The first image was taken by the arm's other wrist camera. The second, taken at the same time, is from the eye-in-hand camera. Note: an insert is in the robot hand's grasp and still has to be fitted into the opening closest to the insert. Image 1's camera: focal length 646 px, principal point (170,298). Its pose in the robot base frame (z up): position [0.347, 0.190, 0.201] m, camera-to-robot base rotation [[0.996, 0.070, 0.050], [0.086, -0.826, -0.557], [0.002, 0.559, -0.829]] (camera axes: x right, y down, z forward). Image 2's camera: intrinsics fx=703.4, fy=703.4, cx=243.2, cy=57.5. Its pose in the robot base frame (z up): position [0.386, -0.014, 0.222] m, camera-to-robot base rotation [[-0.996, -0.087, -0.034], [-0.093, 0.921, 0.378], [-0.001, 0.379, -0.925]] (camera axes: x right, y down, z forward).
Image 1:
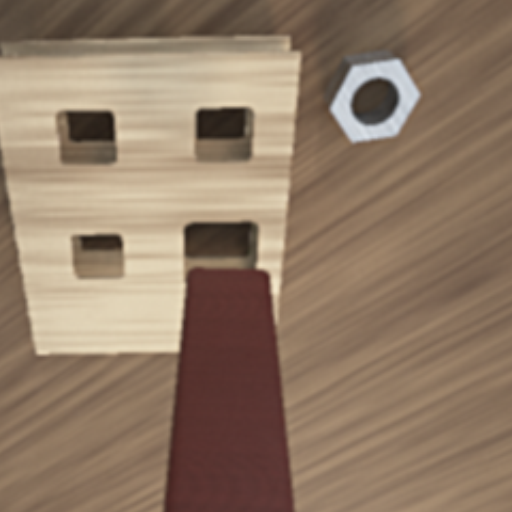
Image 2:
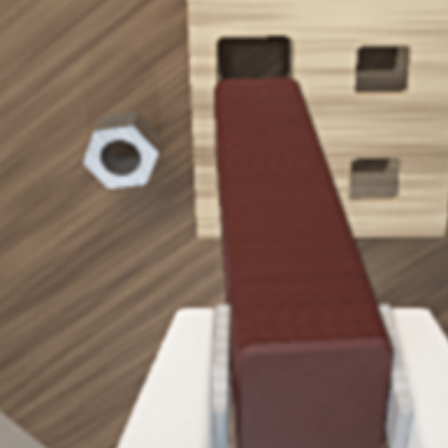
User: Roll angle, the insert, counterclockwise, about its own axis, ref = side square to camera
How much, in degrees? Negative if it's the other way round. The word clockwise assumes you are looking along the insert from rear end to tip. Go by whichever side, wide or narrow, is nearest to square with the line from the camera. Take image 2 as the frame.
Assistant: -10
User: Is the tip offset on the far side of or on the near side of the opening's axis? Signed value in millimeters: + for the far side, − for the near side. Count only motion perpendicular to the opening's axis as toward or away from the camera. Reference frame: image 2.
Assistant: 1.2
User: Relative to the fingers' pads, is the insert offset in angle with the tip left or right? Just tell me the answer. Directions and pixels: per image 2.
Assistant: Left
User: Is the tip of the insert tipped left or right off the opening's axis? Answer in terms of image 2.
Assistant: Left
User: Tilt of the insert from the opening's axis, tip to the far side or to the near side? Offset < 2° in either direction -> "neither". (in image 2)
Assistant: neither
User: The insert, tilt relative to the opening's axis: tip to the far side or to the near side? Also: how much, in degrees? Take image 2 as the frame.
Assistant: 0°
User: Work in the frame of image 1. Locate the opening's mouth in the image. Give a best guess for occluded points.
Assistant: (220,255)
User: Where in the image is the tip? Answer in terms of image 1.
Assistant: (227,301)
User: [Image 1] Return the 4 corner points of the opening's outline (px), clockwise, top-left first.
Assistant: (182,222), (260,220), (256,286), (183,287)
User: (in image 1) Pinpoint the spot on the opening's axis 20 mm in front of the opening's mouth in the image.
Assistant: (224,286)
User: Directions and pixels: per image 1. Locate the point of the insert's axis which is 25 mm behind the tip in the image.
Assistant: (226,352)
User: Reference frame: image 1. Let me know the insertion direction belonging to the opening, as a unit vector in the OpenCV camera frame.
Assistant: [0.00, -0.56, 0.83]
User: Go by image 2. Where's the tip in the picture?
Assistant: (256,116)
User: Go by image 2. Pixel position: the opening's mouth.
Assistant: (255,72)
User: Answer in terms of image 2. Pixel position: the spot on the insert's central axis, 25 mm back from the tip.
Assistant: (265,159)
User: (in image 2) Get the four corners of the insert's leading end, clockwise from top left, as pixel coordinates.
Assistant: (216,81), (296,79), (294,149), (217,152)
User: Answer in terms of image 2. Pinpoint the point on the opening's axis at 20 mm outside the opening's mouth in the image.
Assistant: (255,97)
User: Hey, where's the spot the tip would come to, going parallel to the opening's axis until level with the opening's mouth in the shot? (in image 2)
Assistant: (255,75)
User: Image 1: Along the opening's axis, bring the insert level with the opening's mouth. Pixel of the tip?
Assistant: (220,252)
